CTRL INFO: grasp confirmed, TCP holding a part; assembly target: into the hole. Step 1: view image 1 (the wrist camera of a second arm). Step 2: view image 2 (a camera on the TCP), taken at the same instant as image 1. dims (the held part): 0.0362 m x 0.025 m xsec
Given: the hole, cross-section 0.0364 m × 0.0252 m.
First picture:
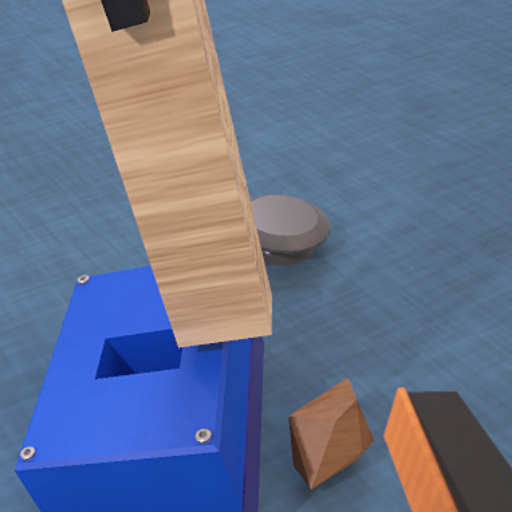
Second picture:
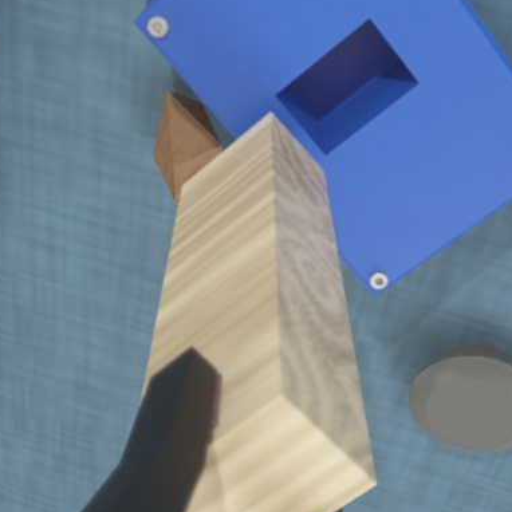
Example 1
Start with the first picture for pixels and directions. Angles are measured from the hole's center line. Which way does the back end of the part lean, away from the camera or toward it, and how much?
Away from the camera, 2.2 degrees.

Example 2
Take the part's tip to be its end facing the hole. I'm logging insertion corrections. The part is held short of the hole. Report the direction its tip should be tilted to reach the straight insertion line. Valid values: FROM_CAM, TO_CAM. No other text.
FROM_CAM

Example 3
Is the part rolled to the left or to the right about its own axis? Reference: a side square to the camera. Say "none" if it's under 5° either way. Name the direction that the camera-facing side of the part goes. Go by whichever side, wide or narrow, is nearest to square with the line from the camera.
Left

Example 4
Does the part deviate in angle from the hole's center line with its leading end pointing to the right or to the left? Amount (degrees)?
1.5° left

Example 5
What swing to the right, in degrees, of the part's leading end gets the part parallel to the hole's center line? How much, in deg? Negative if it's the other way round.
+1.5

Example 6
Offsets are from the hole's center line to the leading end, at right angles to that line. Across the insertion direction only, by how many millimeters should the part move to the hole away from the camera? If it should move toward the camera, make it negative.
+11.3 mm
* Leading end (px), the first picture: (225, 321)
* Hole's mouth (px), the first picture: (140, 352)
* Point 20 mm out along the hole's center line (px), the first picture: (125, 316)
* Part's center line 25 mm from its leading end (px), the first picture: (211, 269)
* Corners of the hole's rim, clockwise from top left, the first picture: (105, 338), (185, 326), (179, 368), (94, 379)
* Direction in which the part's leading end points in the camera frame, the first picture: [0.28, 0.76, 0.59]
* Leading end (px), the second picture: (252, 178)
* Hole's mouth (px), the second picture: (346, 89)
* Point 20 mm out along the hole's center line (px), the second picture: (351, 107)
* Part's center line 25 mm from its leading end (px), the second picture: (252, 212)
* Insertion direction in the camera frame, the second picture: [0.00, -0.45, 0.89]
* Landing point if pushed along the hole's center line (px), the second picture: (253, 168)
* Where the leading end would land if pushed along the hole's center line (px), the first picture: (231, 338)
